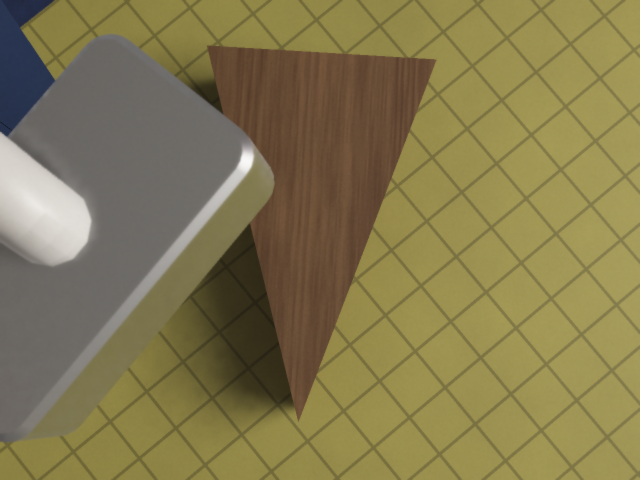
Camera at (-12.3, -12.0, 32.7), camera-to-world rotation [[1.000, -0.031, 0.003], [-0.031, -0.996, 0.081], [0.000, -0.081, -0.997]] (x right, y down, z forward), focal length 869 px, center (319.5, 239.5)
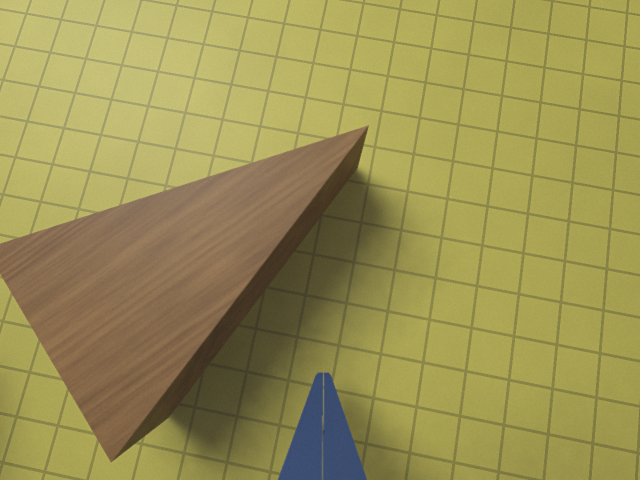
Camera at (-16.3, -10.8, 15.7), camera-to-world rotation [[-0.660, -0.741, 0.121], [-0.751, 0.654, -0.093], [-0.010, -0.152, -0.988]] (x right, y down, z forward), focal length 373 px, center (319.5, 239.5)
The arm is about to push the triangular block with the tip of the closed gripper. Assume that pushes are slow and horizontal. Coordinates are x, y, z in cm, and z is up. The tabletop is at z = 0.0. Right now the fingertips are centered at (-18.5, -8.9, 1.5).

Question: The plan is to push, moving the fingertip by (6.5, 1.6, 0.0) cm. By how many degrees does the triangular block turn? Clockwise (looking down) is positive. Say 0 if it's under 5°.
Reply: 0
